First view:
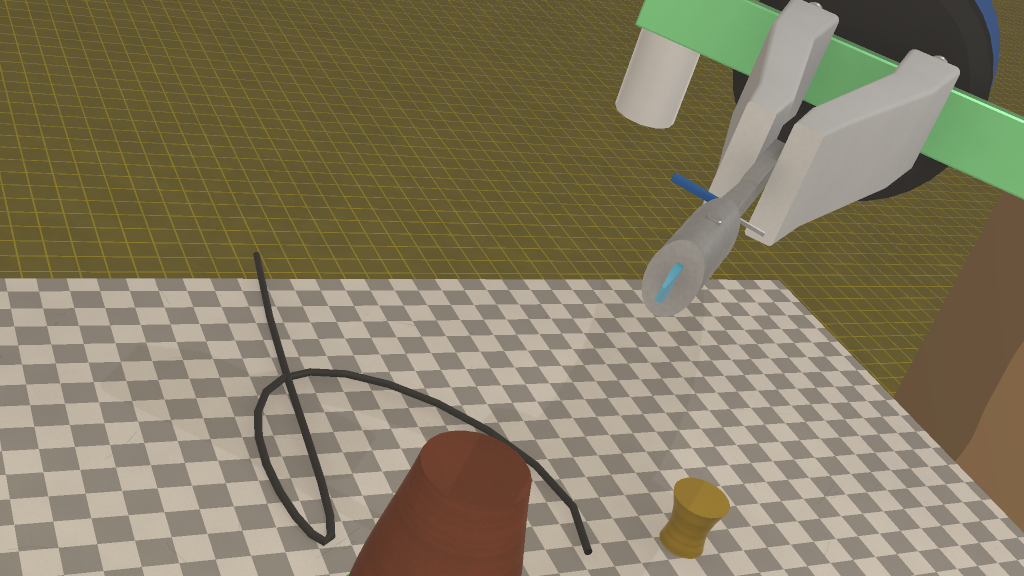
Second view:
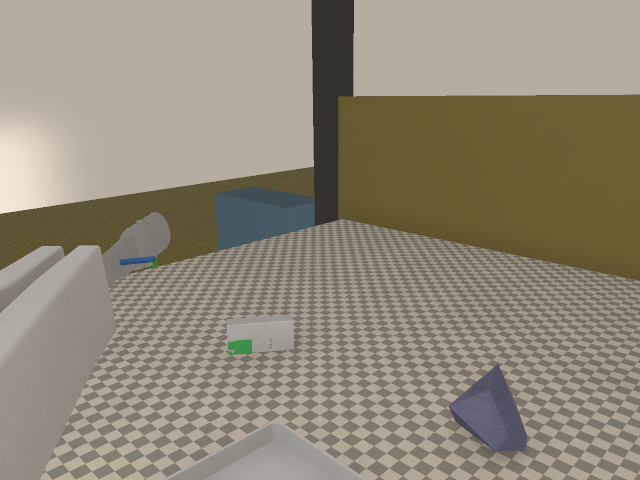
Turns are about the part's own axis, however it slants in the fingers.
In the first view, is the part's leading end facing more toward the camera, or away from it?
toward

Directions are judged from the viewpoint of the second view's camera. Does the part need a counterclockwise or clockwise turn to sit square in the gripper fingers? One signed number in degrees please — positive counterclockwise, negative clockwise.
-5
